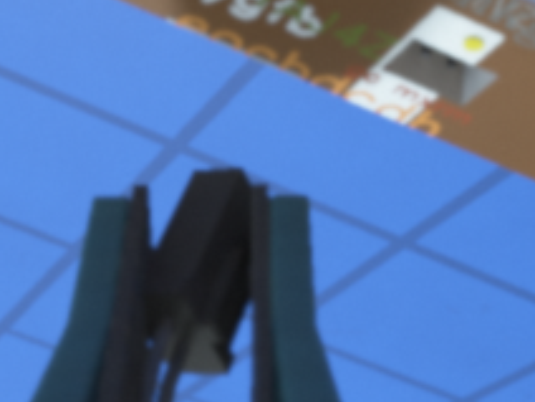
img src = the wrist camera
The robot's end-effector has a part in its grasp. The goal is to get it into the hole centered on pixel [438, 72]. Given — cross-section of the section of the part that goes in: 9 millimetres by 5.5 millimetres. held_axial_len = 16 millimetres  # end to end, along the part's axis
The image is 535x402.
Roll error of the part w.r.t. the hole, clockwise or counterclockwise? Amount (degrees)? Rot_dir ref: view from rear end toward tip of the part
37.0 degrees clockwise

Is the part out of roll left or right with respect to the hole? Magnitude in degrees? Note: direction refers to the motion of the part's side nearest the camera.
37.0 degrees right

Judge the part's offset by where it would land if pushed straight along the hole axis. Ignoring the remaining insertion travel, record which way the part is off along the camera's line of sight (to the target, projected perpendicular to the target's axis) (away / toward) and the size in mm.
Away, 8.3 mm

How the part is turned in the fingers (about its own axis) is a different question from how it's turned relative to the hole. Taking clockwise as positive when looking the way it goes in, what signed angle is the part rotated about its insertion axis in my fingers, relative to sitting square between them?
-22.2°

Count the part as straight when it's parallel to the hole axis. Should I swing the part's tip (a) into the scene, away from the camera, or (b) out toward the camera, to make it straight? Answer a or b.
b

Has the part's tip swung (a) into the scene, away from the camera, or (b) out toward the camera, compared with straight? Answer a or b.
a
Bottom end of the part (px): (237, 200)
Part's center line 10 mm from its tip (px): (200, 279)
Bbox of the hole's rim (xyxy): [379, 37, 498, 106]
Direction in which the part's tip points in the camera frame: [0.34, -0.55, 0.76]
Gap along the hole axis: 12.0 mm
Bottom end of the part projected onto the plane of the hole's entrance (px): (254, 100)
